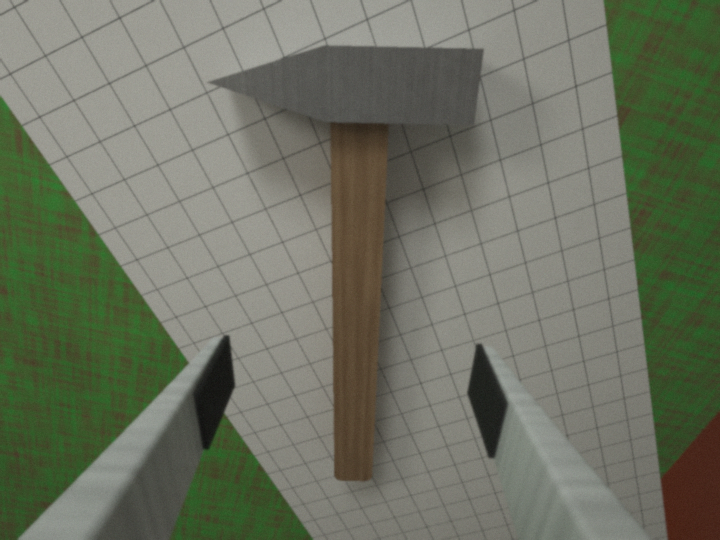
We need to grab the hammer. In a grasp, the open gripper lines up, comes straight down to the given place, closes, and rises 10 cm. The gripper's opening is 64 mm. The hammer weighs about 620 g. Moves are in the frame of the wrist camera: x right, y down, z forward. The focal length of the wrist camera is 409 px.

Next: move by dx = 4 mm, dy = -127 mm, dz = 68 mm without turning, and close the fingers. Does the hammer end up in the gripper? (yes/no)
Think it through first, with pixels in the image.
Open fingertips: (290, 33) and (437, 39)
Their height above the table: 7 mm
Way in: a finger hits the hammer at (445, 58).
Answer: no
